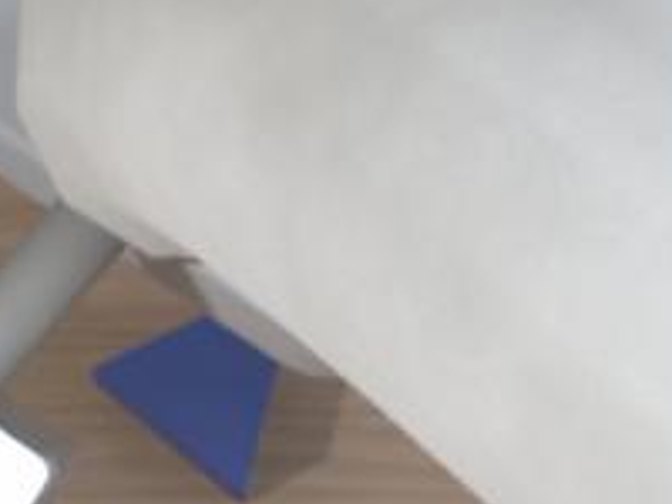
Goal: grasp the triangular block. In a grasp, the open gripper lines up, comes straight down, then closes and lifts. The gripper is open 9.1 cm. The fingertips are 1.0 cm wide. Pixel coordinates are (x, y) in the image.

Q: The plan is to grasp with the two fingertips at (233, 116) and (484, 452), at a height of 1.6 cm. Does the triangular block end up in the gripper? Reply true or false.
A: false
